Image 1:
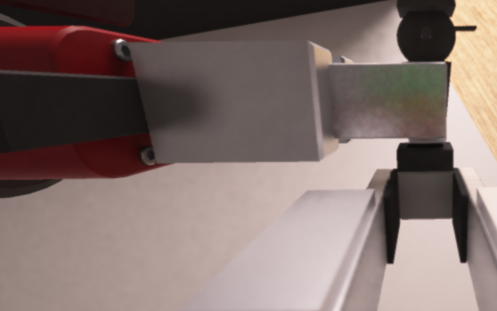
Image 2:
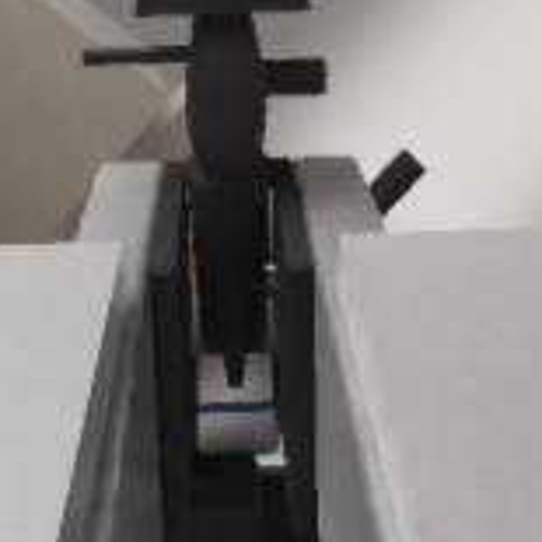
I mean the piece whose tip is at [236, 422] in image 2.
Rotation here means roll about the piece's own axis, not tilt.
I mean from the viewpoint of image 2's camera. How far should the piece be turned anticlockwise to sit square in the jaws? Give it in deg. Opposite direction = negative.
0

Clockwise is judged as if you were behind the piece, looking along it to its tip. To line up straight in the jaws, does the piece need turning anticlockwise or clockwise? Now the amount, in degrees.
0 degrees
